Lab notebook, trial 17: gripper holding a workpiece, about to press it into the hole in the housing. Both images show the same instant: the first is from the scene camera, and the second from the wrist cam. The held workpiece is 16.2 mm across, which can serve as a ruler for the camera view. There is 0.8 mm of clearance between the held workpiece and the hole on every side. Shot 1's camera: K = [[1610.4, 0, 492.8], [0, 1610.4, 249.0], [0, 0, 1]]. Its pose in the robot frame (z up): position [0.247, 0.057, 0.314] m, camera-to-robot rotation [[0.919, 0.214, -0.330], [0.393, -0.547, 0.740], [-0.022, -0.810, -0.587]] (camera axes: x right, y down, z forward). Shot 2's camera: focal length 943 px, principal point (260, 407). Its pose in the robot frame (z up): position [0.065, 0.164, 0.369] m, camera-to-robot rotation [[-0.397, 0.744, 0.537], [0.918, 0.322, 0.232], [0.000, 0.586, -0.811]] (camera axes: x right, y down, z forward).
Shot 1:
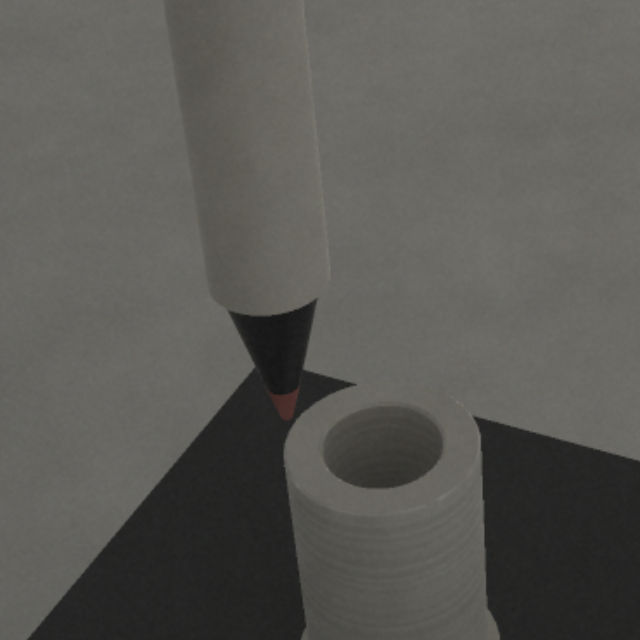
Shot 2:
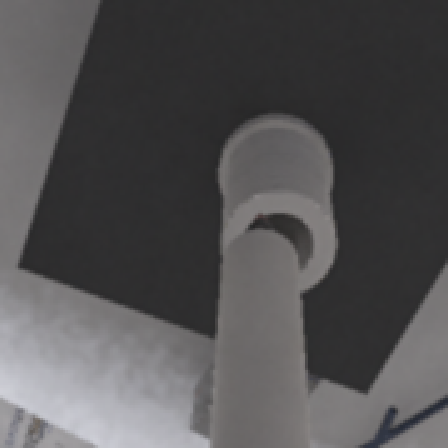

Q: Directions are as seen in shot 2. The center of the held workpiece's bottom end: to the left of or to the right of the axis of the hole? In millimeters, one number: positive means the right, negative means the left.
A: -4.3

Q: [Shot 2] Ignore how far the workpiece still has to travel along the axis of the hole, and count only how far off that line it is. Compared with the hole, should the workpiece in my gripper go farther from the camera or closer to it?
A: It should go farther from the camera.

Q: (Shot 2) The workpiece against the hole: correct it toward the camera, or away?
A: away

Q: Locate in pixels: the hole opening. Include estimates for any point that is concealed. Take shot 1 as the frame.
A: (382, 443)

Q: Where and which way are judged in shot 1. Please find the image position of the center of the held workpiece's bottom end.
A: (287, 416)

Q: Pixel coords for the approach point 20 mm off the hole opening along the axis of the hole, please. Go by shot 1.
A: (373, 337)

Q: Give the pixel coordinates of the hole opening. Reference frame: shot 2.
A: (278, 246)

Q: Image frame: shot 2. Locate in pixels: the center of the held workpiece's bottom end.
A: (260, 216)

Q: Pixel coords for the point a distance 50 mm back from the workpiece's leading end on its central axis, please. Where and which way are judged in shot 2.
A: (260, 326)

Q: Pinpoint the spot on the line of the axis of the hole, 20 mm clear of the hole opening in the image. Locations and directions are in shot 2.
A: (279, 284)

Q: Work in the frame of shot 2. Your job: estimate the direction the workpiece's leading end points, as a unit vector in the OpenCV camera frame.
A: [0.00, -0.59, 0.81]

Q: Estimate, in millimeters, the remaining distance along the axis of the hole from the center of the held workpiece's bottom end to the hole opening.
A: 9.8 mm

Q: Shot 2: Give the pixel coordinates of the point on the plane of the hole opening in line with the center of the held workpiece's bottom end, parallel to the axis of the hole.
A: (260, 199)

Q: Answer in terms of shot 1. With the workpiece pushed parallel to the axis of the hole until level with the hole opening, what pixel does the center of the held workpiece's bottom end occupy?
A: (293, 467)
